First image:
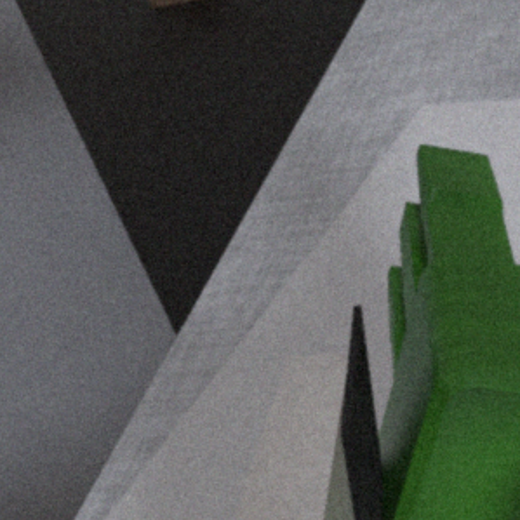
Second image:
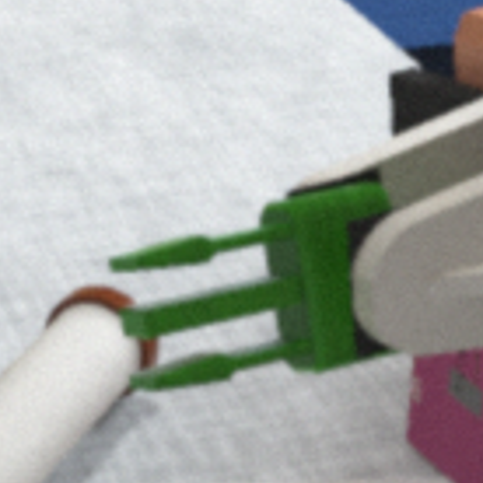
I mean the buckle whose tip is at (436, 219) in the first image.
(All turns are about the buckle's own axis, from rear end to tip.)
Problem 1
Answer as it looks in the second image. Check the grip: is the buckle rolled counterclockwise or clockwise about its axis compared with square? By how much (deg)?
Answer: 17° counterclockwise

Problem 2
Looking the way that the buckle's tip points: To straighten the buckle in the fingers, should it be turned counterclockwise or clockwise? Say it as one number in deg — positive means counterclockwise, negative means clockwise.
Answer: 17

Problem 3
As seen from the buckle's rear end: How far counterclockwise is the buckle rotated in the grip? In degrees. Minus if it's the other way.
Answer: -17
